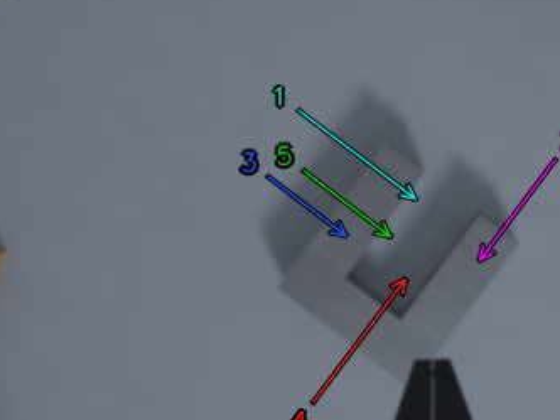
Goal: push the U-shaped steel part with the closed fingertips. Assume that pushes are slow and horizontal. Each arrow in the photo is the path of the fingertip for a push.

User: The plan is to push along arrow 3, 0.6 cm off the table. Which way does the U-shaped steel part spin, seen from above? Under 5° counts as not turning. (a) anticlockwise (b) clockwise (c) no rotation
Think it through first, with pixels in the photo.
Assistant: The push goes from (267, 176) to (345, 235).
In the photo, it goes mostly right.
The center of mass is at (392, 270).
The push's line passes through the center of mass.
Pushing right, through the center of mass, slides it with almost no turn.
Answer: c
